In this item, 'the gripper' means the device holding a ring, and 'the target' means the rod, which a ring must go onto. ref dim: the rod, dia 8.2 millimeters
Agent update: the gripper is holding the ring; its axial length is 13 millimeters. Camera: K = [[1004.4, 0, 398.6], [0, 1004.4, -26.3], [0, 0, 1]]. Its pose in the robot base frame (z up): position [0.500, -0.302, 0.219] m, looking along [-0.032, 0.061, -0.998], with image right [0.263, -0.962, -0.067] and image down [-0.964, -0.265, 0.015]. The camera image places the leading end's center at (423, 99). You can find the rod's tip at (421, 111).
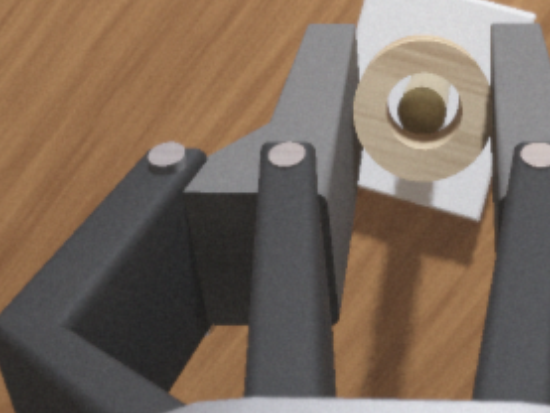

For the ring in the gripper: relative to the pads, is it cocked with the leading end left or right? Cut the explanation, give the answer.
Left

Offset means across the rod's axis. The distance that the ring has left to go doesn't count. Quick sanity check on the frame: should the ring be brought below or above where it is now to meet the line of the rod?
Below

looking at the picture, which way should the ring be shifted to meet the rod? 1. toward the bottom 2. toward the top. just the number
1

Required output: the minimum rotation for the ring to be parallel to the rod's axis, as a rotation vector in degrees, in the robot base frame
[-3, -1, 0]

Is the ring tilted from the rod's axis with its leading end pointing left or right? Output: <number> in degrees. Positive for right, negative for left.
-3

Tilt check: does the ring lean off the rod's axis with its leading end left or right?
Left

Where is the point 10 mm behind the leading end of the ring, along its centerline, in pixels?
(423, 108)

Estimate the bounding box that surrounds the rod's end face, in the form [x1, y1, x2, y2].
[397, 86, 446, 136]

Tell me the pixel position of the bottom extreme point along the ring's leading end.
(423, 164)

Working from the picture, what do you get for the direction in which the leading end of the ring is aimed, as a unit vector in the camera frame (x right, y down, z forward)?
[0.01, -0.01, 1.00]

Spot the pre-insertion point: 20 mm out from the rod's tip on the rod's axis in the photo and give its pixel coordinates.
(415, 132)

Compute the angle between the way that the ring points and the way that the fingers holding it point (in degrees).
29°

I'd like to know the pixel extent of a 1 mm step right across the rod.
6.0

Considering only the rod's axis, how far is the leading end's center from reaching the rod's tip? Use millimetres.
Hard to tell when looking along the axis: probably 0 to 9 mm. A side view would settle it.

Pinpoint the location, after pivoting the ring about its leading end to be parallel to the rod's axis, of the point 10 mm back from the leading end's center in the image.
(420, 108)

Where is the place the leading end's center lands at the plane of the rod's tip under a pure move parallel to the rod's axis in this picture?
(424, 95)
